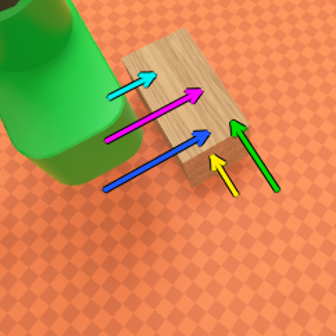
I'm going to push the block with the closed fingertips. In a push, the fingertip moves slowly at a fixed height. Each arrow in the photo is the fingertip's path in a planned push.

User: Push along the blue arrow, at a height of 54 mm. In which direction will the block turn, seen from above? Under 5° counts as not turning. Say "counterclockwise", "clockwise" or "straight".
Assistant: counterclockwise
